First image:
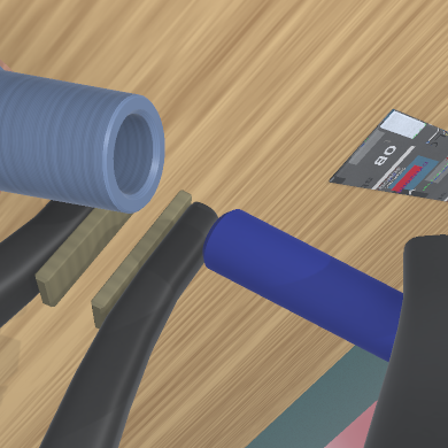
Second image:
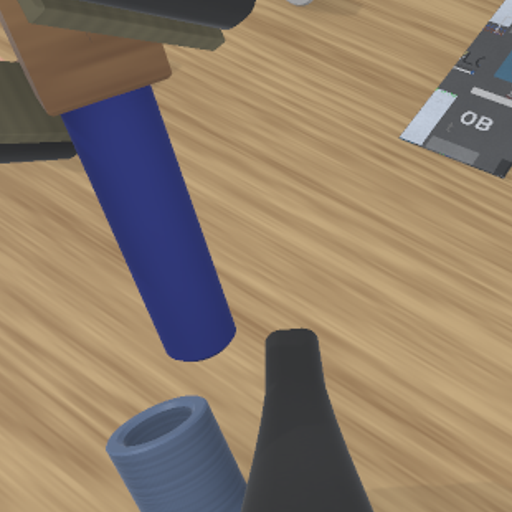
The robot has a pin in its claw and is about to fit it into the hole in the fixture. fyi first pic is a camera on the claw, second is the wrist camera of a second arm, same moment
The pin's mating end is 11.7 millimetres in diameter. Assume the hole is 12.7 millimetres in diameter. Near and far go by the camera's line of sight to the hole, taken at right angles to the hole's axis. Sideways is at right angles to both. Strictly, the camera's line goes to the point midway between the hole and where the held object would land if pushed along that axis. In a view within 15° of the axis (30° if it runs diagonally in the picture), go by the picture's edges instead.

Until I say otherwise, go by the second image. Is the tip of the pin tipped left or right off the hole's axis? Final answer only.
Left

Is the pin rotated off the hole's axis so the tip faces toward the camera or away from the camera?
Away

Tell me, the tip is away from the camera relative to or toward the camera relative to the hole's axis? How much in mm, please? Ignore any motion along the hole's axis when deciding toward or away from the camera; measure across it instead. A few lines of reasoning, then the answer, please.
The second image: tip at (202, 343), hole at (156, 422)
The first image: tip at (220, 236), hole at (138, 155)
Let g be the gap along the axis, d the offset away from the second image's camera, and s the offset to the right in the second image
s ≈ 12.4 mm
In the second image it looks 8.0 mm out along the axis: 0.94 g + 0.33 d - 0.02 s = 8.0
In the first image it looks 11.2 mm across the axis (down is positive): -0.91 d + 0.41 s = 11.2
Solving: g = 11.1 mm, d = -6.7 mm
So: Toward, 6.7 mm
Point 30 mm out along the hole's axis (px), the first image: (325, 189)
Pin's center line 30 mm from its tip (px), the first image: (372, 315)
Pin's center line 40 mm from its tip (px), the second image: (100, 85)
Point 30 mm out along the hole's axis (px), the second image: (72, 260)
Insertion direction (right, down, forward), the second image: [0.33, 0.87, 0.37]
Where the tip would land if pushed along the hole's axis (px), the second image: (230, 402)
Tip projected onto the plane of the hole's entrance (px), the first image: (156, 225)

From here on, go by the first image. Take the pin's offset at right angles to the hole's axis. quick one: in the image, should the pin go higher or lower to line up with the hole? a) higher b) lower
a
